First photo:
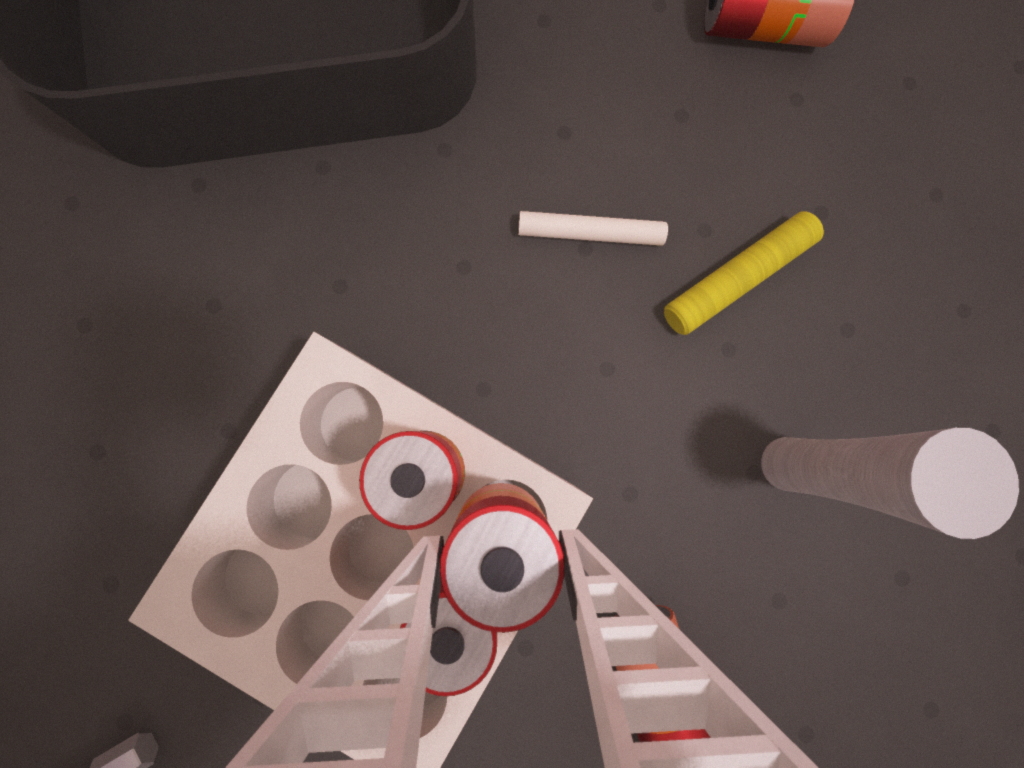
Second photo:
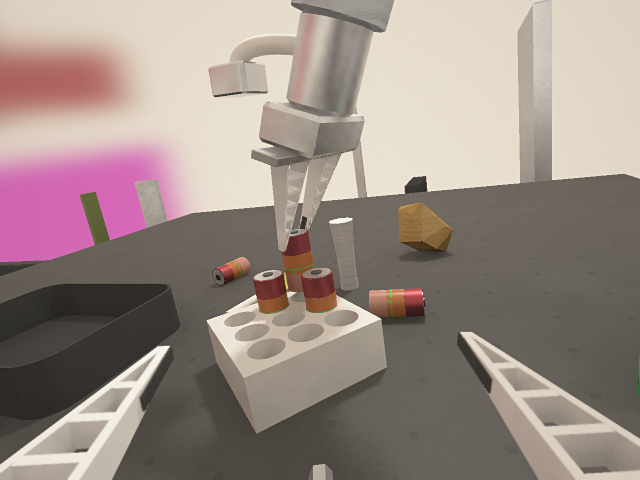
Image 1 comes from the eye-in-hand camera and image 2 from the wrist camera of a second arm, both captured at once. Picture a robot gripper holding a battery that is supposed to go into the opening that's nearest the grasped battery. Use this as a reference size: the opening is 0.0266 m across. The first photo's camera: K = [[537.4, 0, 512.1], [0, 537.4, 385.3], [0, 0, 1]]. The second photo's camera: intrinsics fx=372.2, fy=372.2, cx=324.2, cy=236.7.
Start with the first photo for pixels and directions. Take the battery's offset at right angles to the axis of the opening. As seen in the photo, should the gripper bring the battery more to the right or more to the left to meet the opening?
It should bring it more to the right.
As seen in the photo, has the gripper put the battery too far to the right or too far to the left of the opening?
It has put it too far to the left.
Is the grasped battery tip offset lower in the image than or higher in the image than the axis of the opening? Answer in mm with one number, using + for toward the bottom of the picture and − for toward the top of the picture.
-0.1
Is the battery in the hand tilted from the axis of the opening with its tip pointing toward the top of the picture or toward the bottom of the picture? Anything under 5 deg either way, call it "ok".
ok
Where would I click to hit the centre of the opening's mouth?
(505, 521)
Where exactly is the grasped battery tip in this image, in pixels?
(500, 526)
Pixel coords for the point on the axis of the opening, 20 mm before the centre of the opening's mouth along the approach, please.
(507, 533)
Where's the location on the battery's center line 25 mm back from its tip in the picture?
(501, 543)
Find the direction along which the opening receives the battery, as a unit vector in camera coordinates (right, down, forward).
[-0.03, 0.09, 1.00]
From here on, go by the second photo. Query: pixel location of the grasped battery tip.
(302, 286)
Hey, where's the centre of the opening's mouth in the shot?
(305, 295)
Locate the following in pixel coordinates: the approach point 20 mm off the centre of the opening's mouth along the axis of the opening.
(301, 274)
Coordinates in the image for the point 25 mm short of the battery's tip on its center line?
(298, 260)
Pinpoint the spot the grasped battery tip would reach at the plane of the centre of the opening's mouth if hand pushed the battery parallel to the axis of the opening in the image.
(304, 296)
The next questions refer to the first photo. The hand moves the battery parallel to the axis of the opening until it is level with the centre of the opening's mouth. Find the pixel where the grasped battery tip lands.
(500, 521)
